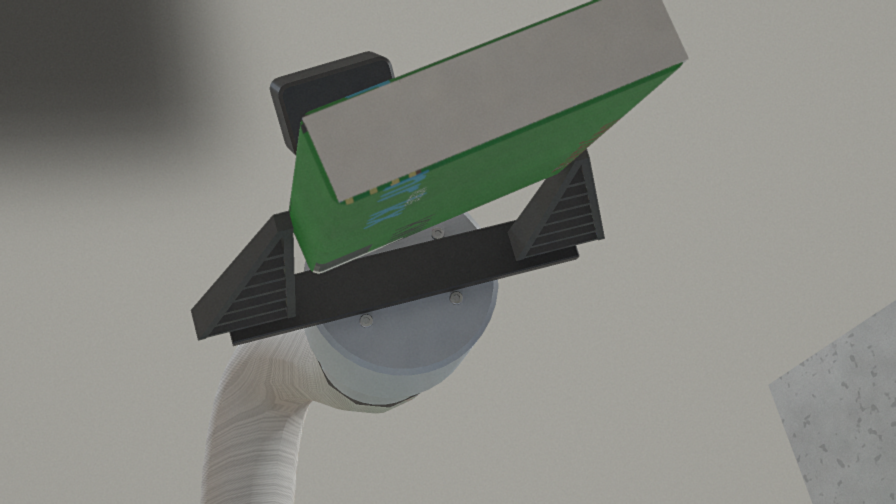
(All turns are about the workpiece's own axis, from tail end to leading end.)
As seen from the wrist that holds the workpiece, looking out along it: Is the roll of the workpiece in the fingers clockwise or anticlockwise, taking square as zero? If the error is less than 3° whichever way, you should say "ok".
Clockwise
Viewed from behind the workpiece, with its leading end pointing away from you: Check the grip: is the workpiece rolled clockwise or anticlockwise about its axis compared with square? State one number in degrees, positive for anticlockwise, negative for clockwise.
-9
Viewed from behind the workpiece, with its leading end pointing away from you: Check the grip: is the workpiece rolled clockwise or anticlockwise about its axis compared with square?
Clockwise
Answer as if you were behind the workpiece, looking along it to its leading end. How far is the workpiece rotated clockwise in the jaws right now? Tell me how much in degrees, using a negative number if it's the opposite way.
9
